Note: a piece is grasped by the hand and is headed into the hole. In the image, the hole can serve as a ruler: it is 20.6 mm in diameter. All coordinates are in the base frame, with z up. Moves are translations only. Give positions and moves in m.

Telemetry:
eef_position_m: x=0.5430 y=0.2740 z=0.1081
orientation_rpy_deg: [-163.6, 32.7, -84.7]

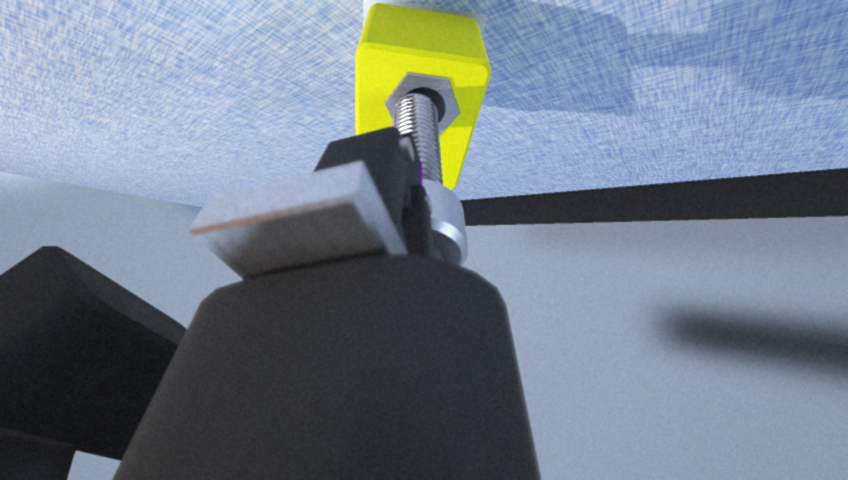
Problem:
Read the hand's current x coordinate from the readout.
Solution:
0.5430
